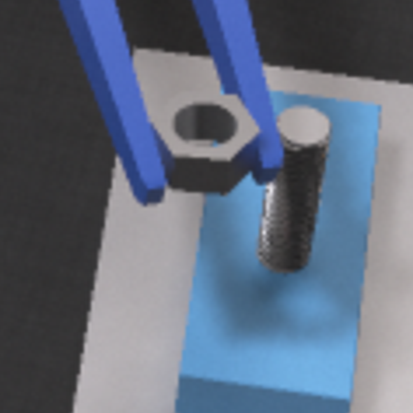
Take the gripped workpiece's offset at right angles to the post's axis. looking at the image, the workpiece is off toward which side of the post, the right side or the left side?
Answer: the left side

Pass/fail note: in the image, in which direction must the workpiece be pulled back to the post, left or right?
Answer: Right

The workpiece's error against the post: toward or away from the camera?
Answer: Toward

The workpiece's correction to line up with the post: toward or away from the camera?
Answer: Away
